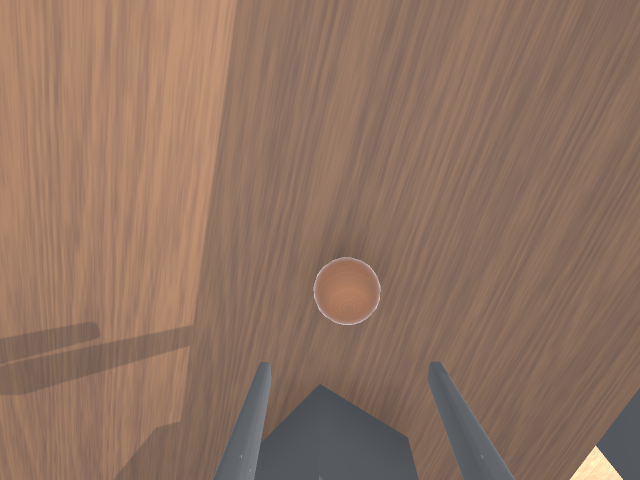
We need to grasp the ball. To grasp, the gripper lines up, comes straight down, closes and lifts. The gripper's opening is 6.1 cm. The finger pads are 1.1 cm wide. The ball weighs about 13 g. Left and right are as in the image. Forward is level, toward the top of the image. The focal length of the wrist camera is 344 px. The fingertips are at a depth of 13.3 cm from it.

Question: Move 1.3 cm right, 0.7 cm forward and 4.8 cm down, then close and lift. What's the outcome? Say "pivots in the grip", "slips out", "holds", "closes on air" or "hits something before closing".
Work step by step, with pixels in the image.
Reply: Open fingertips: (309, 293) and (429, 292)
Their height above the table: 2.1 cm
Way in: clear.
The fingers overlap it by 1.4 cm from their tips.
Width at the pads: 3.3 cm
Once gripped, the pads press on it about 10° from head-on.
Weight: about 13 g
Center of mass: (346, 290), 0.1 cm horizontally from the middle of where it's gripped
The pads can hold that.
Answer: holds
